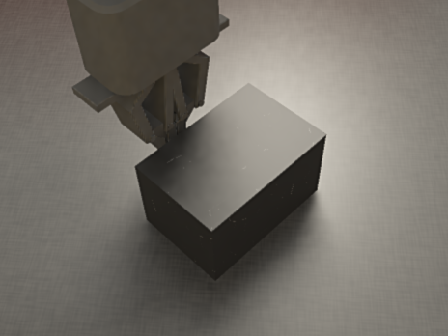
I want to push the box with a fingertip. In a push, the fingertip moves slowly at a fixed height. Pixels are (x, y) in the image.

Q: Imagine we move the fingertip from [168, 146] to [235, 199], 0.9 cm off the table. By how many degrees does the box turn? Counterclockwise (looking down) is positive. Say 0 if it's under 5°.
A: 0

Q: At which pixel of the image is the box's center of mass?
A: [232, 179]
